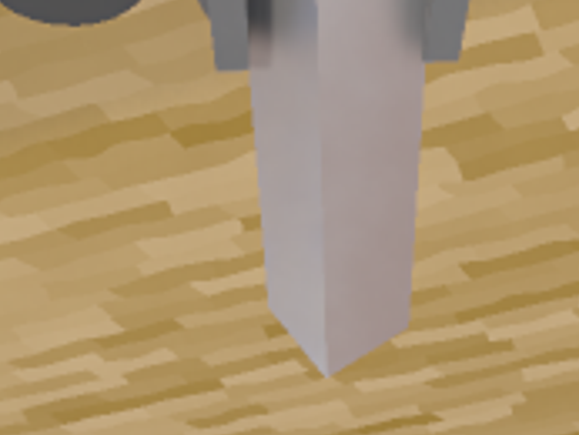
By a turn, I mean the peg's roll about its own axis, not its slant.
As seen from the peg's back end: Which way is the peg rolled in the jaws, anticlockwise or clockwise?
anticlockwise
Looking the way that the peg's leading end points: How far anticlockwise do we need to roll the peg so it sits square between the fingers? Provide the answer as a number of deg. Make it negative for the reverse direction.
-32
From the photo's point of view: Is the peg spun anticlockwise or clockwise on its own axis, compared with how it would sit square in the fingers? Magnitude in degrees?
anticlockwise, 32 deg
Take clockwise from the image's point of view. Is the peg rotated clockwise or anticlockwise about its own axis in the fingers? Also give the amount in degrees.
anticlockwise, 32 deg
